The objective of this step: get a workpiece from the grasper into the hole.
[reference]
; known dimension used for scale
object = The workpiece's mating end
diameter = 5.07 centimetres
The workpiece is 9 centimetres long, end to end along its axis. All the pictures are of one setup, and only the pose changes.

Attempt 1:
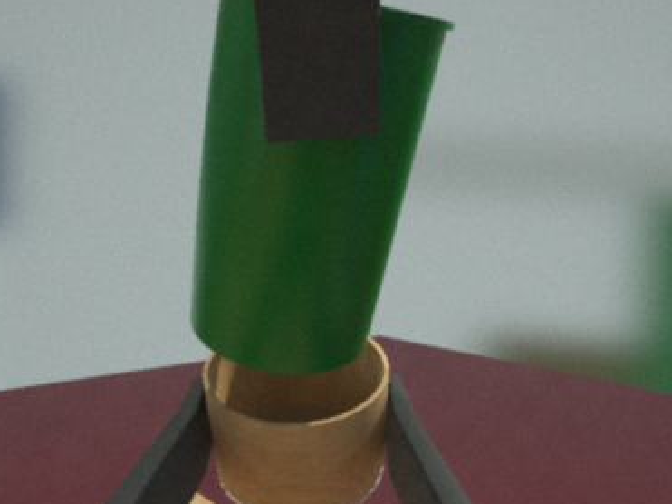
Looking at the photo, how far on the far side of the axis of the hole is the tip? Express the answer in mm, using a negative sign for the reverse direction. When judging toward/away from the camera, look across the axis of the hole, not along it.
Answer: -0.1

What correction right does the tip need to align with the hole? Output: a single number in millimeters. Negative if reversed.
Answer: 4.2

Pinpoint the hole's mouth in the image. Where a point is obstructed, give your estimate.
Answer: (295, 366)

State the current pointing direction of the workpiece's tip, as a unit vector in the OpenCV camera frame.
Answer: [-0.19, 0.84, 0.51]

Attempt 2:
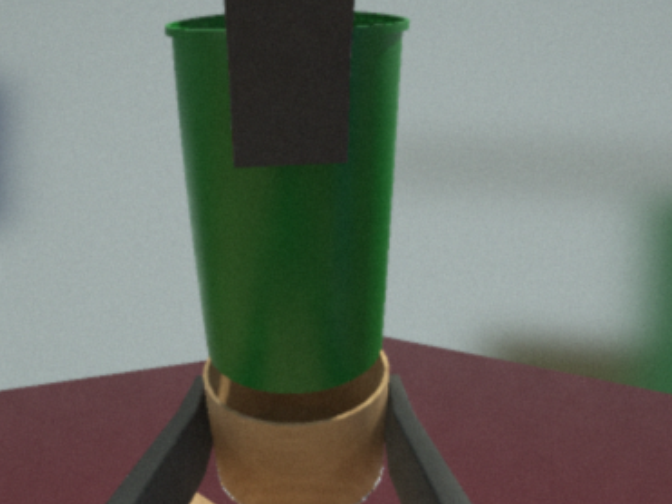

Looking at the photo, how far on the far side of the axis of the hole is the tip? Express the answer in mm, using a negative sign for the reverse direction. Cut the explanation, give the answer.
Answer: 0.0

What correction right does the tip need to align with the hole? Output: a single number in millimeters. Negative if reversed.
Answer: 0.0

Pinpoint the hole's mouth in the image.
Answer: (295, 366)

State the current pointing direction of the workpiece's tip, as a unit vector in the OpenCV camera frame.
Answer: [-0.02, 0.83, 0.55]

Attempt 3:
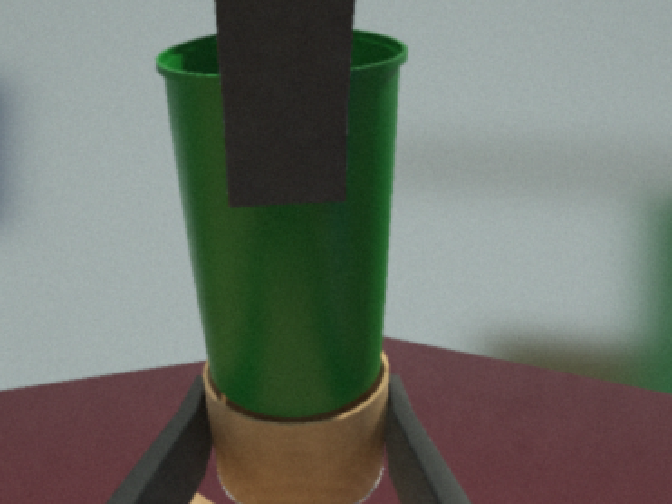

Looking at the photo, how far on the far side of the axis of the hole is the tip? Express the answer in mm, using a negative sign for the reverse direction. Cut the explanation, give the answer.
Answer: 0.1

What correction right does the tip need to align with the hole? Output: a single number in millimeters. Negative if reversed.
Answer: 0.1

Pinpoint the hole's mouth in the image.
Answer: (295, 366)

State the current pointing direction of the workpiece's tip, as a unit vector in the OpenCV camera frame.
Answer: [-0.01, 0.79, 0.62]

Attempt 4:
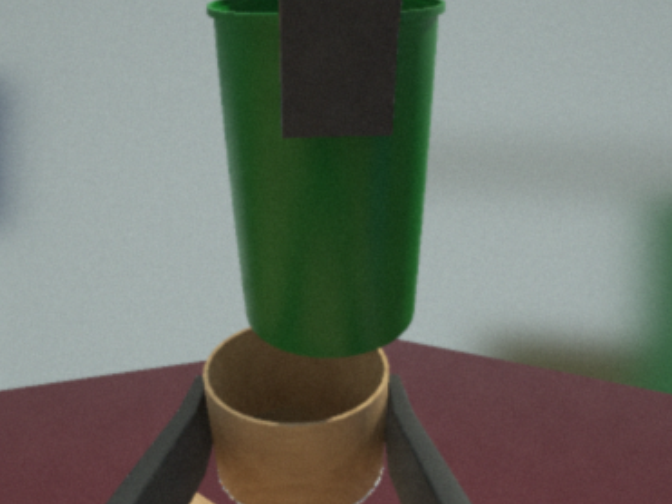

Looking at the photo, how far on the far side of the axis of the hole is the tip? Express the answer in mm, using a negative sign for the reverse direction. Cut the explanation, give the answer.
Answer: 11.6

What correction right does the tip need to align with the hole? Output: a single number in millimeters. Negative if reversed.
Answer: -10.6

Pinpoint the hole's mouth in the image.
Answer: (295, 366)

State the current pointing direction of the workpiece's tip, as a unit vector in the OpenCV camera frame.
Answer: [0.00, 0.79, 0.61]

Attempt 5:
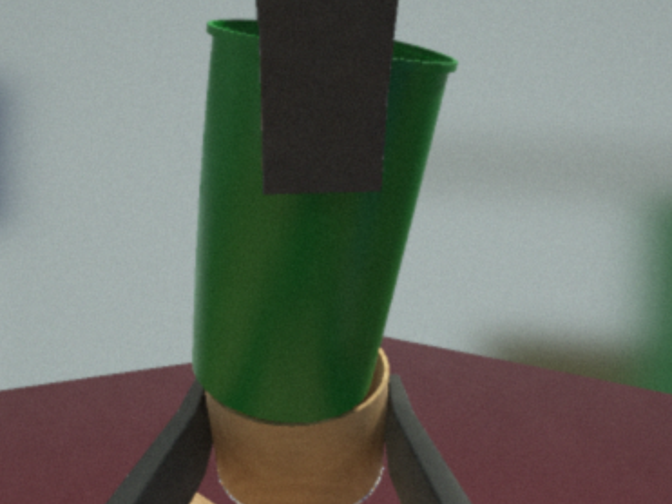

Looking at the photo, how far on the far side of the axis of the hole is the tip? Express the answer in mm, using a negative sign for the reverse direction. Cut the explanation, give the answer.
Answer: -8.0

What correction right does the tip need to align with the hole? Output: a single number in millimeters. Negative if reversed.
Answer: 3.9

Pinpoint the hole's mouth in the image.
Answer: (295, 366)

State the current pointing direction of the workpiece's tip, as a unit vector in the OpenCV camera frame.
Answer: [-0.17, 0.83, 0.52]

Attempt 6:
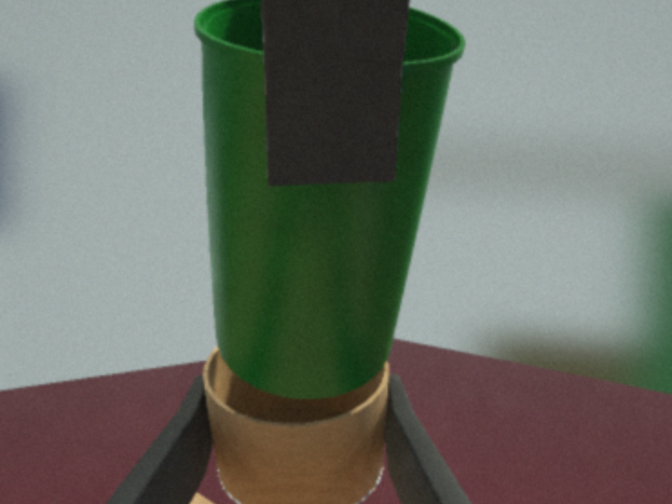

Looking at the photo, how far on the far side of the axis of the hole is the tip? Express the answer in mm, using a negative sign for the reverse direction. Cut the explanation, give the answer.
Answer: 0.2

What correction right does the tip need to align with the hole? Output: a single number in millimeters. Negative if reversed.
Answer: -2.8

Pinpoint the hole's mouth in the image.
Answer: (295, 366)

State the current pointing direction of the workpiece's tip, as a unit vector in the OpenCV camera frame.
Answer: [-0.10, 0.72, 0.69]

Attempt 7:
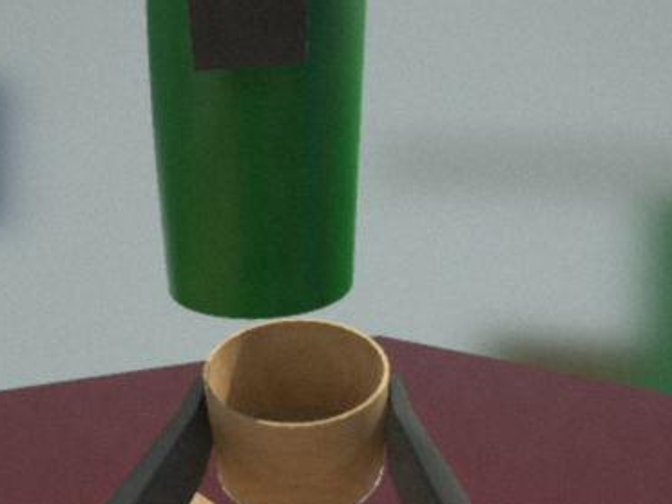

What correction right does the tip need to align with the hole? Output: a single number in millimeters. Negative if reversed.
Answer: 8.8

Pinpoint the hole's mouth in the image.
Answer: (295, 366)

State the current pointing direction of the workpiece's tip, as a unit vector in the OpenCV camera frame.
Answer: [-0.02, 0.88, 0.47]

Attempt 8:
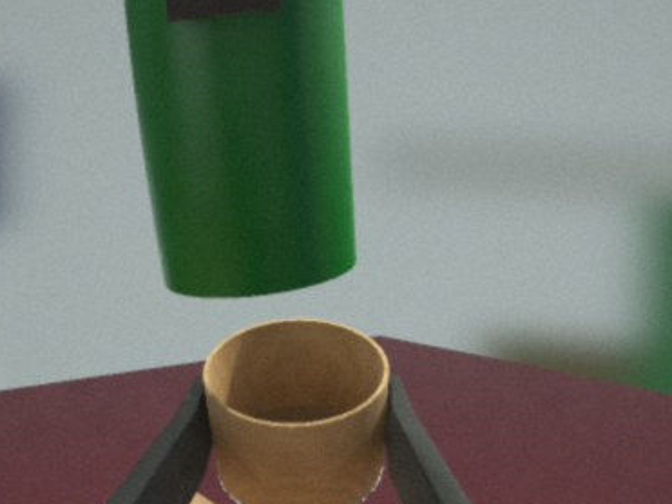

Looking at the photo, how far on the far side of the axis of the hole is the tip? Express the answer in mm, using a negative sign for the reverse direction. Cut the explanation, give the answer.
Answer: -4.8

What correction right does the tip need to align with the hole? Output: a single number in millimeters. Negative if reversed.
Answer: 8.6

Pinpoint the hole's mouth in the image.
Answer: (295, 366)

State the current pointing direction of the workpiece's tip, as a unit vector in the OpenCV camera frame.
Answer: [0.07, 0.92, 0.38]
